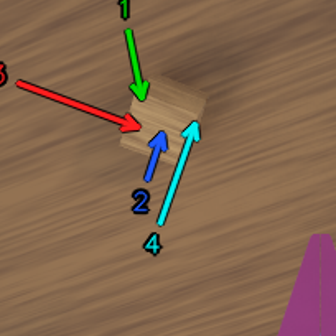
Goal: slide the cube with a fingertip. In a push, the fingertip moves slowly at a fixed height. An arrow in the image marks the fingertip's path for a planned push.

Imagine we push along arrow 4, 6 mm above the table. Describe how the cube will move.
It slides, and turns counterclockwise by about 40° (seen from above).
